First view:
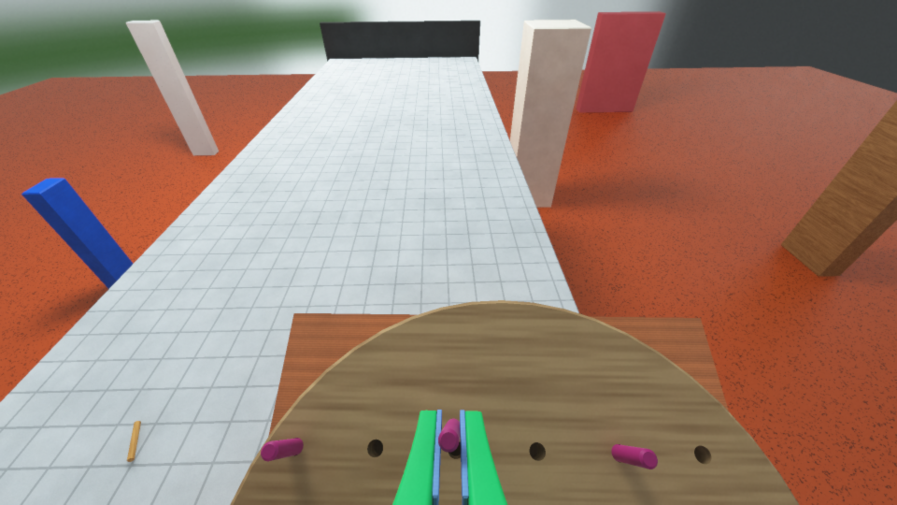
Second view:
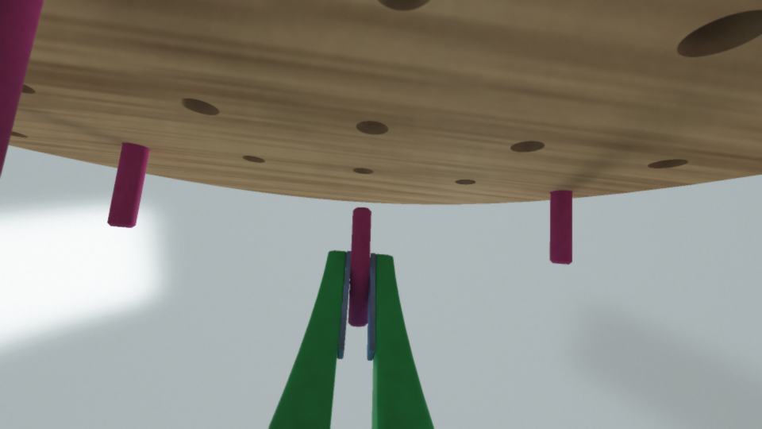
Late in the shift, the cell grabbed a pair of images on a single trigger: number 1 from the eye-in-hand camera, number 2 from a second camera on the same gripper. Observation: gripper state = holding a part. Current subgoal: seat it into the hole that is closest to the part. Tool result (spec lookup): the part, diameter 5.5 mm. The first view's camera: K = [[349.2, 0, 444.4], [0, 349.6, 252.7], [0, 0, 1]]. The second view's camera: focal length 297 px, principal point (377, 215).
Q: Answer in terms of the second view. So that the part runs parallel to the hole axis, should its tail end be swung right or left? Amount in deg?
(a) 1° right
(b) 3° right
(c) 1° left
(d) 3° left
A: d

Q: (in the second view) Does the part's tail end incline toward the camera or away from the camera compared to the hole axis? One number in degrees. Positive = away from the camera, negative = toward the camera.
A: -4

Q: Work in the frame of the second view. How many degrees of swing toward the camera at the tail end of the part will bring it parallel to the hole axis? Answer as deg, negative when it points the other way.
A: -4

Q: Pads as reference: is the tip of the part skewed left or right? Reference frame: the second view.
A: left

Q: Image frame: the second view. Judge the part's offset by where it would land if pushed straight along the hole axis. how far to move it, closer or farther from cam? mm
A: closer, 8 mm
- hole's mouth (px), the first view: (456, 449)
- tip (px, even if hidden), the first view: (453, 427)
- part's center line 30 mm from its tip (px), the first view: (449, 439)
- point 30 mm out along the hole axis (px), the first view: (457, 458)
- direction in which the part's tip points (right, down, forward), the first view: [0.06, 0.36, 0.93]
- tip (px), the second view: (362, 208)
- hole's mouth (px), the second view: (363, 171)
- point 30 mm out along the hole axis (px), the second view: (353, 281)
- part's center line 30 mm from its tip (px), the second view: (358, 313)
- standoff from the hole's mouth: 9 mm
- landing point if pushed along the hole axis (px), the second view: (364, 177)
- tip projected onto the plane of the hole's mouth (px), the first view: (453, 426)

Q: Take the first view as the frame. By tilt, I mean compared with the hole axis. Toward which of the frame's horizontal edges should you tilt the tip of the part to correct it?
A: Toward the bottom edge

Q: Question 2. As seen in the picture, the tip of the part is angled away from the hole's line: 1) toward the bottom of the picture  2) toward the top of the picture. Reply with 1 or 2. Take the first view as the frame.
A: 2
